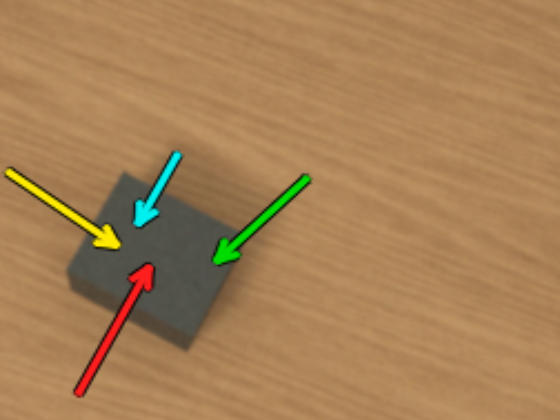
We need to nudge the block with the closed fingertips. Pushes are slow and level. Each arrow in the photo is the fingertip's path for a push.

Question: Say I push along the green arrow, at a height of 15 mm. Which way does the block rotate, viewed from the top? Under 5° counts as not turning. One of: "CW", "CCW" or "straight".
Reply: CW
